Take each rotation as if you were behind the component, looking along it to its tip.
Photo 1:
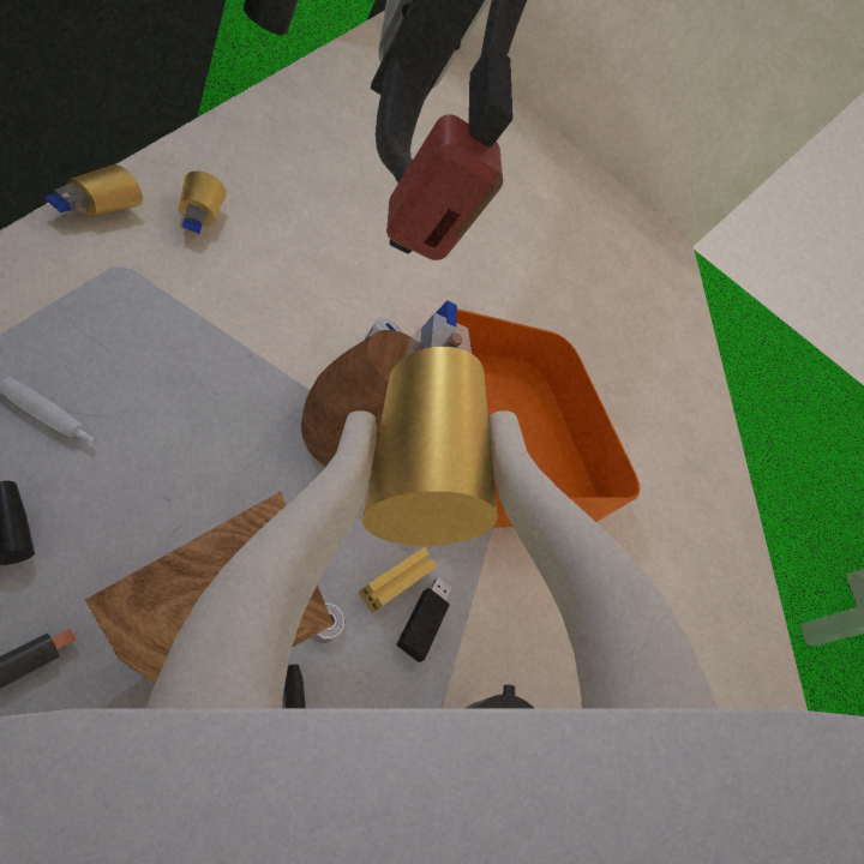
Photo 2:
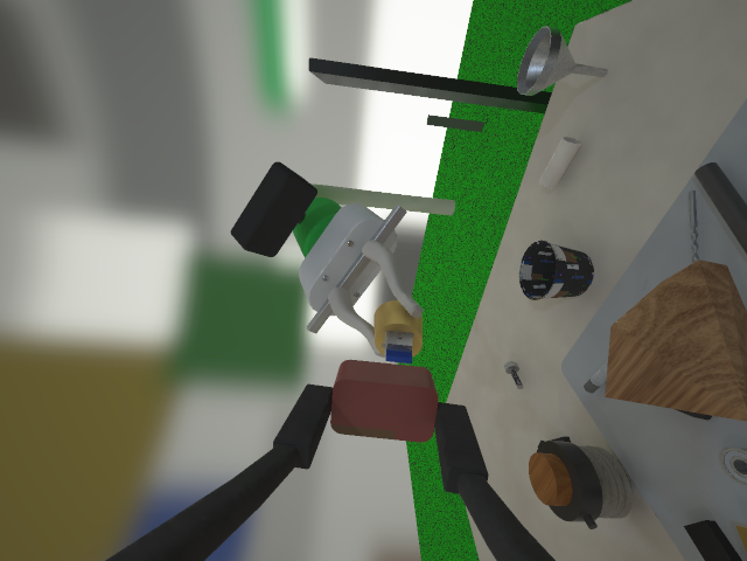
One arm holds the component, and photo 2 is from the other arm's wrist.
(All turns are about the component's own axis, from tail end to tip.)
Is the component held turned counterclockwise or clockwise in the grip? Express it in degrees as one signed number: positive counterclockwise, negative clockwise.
-32

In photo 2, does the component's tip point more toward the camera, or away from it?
Toward

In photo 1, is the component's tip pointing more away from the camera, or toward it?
Away
